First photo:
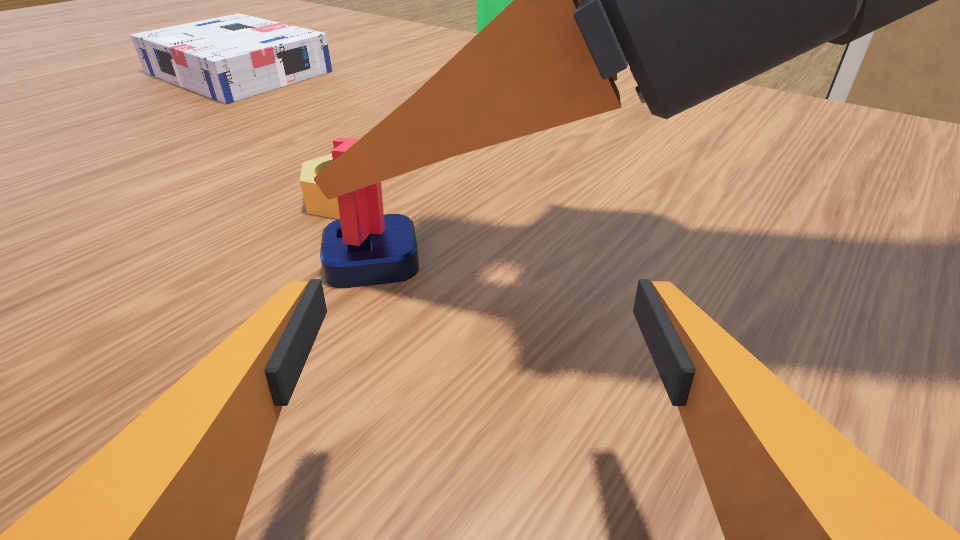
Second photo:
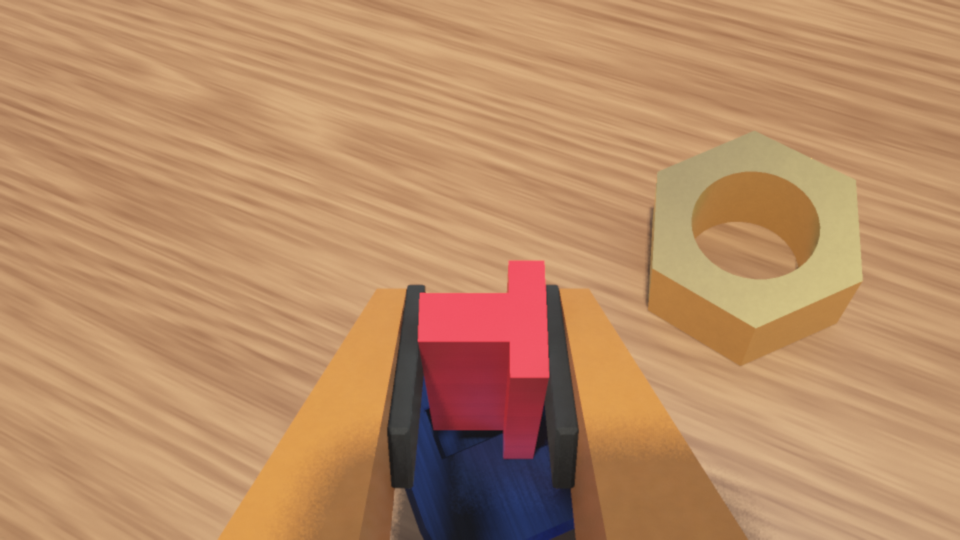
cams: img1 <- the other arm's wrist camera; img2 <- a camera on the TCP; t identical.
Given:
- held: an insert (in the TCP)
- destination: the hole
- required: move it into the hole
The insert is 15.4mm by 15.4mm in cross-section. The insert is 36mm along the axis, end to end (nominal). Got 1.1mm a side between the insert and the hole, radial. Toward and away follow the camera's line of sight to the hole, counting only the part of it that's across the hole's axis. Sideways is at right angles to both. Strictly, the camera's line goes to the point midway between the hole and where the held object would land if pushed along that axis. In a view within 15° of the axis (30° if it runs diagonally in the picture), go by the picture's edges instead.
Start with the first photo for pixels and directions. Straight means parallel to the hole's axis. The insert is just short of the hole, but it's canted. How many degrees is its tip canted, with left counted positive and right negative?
+3°
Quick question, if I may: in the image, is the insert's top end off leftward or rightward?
It is off 3° rightward.
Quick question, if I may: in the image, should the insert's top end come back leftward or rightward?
It should come back 3° leftward.
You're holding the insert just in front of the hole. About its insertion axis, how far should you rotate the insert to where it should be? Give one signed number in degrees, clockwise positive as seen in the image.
-22°
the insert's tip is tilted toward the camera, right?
yes
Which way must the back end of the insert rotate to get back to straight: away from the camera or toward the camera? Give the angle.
Toward the camera, 7°
